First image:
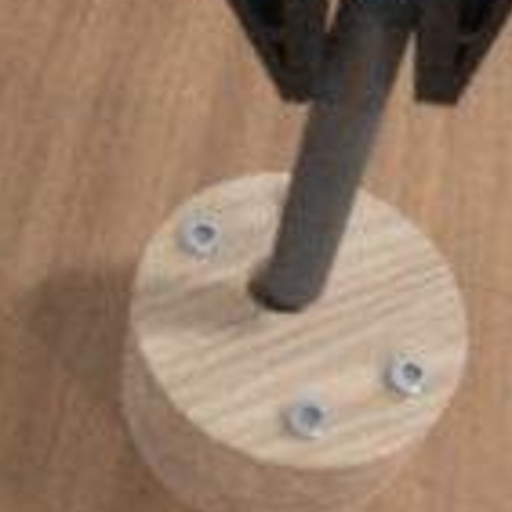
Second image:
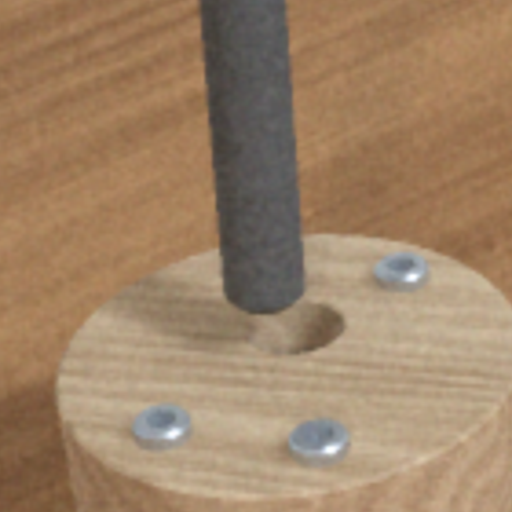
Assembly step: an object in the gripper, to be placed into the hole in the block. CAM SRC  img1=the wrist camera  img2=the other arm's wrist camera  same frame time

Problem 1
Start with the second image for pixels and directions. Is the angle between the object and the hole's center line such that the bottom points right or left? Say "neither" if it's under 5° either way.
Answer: neither

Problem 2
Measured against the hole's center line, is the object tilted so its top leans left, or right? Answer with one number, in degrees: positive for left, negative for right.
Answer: -3

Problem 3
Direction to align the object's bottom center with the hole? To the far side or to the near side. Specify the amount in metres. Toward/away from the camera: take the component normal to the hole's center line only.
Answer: 0.004 m to the far side

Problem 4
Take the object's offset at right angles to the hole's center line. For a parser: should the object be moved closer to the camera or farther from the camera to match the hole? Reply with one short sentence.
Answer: It should be moved farther from the camera.

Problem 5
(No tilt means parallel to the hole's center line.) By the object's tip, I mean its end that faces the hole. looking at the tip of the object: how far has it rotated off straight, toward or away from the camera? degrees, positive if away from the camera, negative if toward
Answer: -3°

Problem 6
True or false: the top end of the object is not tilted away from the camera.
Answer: False

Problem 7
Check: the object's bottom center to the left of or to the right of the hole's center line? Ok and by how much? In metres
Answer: 0.003 m left
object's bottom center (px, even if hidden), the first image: (293, 287)
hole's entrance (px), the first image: (281, 282)
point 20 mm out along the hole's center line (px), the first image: (305, 212)
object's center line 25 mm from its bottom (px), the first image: (324, 184)
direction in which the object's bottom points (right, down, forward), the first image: [-0.20, 0.49, 0.85]
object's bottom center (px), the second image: (265, 301)
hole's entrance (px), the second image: (294, 326)
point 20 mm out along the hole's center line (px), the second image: (276, 180)
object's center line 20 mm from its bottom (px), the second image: (253, 146)
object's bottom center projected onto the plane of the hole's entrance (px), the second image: (271, 345)
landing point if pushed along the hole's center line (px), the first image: (286, 306)

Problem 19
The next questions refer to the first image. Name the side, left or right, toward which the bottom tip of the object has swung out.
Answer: right

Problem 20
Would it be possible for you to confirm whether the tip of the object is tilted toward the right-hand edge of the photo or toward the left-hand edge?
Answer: It is tilted toward the right-hand edge.
